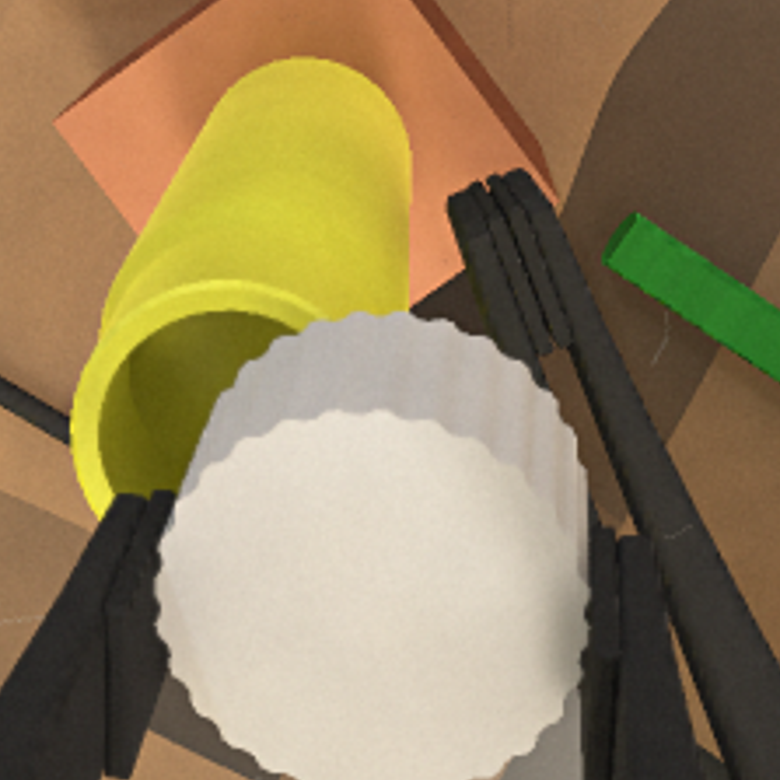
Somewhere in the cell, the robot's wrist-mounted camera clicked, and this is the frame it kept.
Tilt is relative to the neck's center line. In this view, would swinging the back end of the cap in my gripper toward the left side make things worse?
Yes

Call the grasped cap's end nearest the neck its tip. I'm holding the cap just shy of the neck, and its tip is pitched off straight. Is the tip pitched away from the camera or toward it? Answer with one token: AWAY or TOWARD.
TOWARD

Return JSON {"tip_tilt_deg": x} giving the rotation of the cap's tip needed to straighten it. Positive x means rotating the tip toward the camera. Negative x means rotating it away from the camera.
{"tip_tilt_deg": -8}

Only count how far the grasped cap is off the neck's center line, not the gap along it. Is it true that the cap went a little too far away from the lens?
Yes

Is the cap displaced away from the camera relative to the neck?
Yes

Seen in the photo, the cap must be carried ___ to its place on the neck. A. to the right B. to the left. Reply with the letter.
B
